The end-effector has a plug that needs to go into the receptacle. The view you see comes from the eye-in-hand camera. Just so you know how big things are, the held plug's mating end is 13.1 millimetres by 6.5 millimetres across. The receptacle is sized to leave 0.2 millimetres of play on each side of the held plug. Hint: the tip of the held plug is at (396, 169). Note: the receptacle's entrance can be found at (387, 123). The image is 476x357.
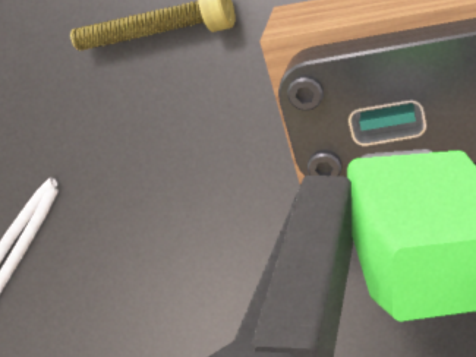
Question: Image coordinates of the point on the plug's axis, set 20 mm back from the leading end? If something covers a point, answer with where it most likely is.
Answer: (426, 225)
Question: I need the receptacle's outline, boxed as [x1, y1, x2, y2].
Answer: [348, 100, 425, 145]
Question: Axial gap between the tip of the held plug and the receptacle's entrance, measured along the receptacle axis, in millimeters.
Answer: 15.8 mm
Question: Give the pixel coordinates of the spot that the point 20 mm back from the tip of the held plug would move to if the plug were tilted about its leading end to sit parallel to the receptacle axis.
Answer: (396, 237)
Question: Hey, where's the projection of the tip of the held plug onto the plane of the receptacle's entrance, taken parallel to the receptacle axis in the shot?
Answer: (396, 128)
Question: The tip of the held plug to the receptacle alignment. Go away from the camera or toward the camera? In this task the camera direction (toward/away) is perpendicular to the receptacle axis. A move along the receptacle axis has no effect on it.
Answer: Toward
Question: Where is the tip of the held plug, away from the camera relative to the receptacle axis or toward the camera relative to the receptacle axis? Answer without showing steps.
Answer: Away
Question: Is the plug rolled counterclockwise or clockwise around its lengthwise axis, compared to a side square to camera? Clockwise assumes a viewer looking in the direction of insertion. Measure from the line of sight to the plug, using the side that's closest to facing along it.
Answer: Clockwise
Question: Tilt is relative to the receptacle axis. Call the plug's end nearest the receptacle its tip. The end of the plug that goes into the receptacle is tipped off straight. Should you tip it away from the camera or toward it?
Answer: toward
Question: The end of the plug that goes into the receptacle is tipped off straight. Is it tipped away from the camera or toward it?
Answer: away
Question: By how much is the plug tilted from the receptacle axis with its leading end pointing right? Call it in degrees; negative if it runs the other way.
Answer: -12
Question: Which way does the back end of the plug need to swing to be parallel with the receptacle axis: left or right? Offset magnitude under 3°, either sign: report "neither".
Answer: Left
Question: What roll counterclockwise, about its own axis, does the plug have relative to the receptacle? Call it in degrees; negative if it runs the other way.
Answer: -12
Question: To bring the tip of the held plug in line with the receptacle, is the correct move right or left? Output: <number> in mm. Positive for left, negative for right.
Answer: 1.8
